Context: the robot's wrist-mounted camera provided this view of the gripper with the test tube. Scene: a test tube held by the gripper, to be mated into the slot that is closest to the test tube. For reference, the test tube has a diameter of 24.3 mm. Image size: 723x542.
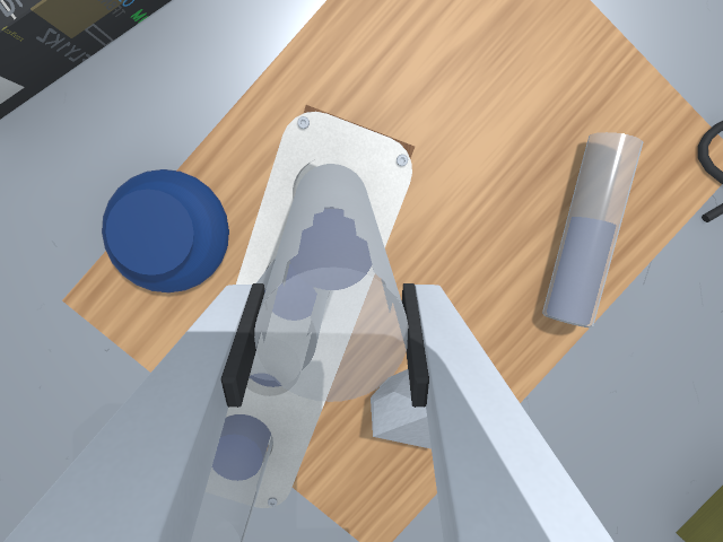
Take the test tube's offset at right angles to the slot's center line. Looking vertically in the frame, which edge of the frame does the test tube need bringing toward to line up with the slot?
The top edge

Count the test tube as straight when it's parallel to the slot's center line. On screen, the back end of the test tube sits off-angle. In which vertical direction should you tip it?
Up

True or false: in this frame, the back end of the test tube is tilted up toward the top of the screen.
False

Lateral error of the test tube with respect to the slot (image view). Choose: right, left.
Right

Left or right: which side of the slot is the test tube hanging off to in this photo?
right

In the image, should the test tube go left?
Yes

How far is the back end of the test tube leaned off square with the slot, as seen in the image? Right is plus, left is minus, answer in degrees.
3°
